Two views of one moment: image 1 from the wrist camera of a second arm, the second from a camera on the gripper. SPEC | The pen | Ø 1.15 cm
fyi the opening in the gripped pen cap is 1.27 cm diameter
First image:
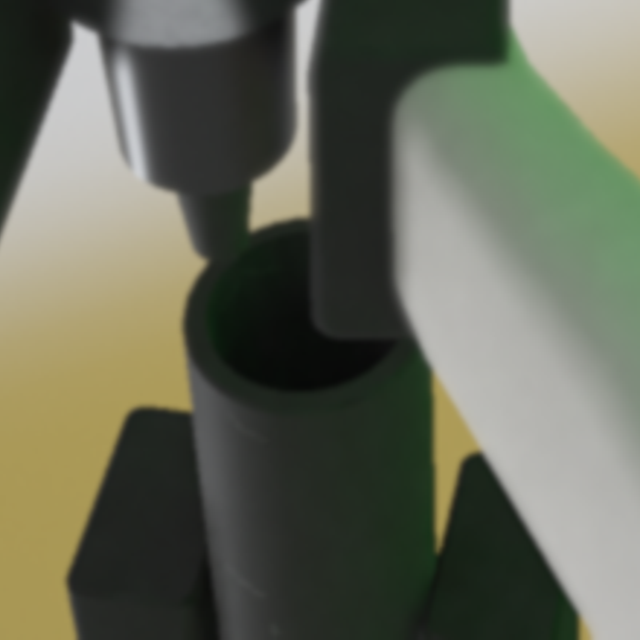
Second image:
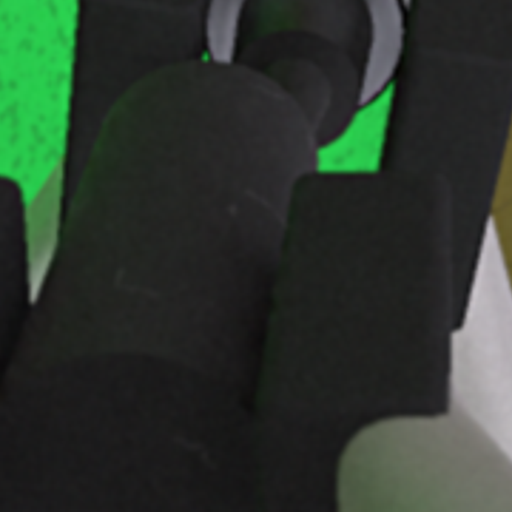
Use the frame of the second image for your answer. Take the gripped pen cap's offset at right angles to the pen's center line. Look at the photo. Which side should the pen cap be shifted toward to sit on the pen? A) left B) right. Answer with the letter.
B
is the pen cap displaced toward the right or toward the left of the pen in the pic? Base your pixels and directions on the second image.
toward the left
